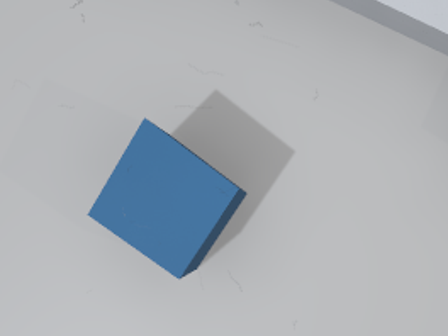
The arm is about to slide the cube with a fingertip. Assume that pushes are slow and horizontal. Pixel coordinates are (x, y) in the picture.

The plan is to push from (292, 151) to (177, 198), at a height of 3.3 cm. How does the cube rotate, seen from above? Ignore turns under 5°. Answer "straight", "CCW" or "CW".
CW
